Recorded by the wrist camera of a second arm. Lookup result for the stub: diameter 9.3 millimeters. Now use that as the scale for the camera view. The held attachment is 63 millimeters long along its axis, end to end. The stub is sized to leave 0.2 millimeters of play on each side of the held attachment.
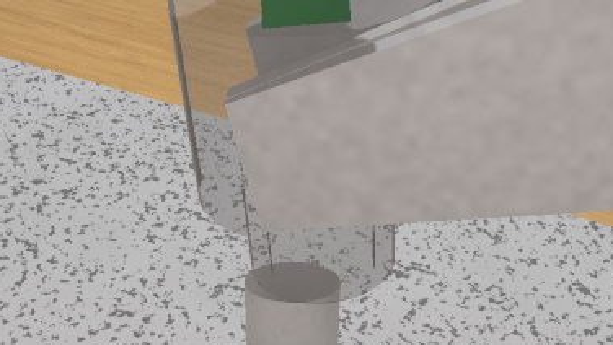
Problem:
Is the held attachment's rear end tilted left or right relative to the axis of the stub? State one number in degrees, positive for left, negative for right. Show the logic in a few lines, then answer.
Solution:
Leading end at (322, 264)
20 mm back along its center line: (308, 48)
If it were straight, that would be at (329, 37)
The difference has a component of 20.1 px left
At about 12.47 px/mm, that's 20.1 / 12.47 = 1.6 mm
Its rear end leans asin(1.6 / 20) = 5° that way, so its leading end points right
Answer: 5

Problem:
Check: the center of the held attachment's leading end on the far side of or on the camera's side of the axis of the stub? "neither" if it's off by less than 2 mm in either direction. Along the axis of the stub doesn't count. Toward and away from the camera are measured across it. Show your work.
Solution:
Leading end at (322, 264), stub at (292, 281)
Gap along the axis ≈ 2.5 mm
Pushed straight on, it lands at (322, 288)
Its miss has a component of 6.8 px towards the camera
Scale that way ≈ 4.46 px/mm
Offset = 6.8 / 4.46 = 1.5 mm
Answer: neither

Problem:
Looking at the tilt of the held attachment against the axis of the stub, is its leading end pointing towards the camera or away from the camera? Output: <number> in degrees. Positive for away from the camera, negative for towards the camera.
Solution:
9
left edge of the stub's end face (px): (244, 280)
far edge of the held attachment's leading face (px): (321, 227)
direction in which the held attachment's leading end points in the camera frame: [0.08, 0.74, 0.66]
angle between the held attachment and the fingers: 79°
